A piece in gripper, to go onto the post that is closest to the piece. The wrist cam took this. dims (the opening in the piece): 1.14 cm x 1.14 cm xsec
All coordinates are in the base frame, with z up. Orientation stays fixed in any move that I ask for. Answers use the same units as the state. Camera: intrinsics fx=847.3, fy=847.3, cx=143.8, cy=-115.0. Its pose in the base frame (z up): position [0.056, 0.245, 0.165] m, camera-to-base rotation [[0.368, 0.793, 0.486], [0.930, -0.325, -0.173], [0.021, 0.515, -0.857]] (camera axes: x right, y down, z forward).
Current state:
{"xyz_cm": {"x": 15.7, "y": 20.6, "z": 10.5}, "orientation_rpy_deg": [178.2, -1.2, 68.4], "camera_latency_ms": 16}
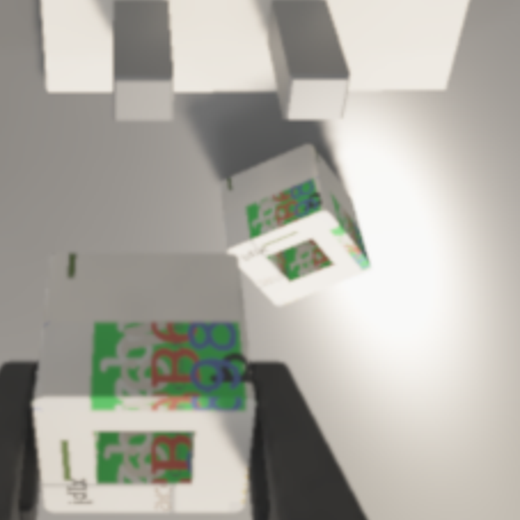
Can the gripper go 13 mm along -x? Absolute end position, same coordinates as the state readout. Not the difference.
{"x": 14.4, "y": 20.6, "z": 10.5}
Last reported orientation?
[178.2, -1.2, 68.4]
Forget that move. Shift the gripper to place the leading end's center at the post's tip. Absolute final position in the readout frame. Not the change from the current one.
{"x": 16.0, "y": 20.6, "z": 6.4}
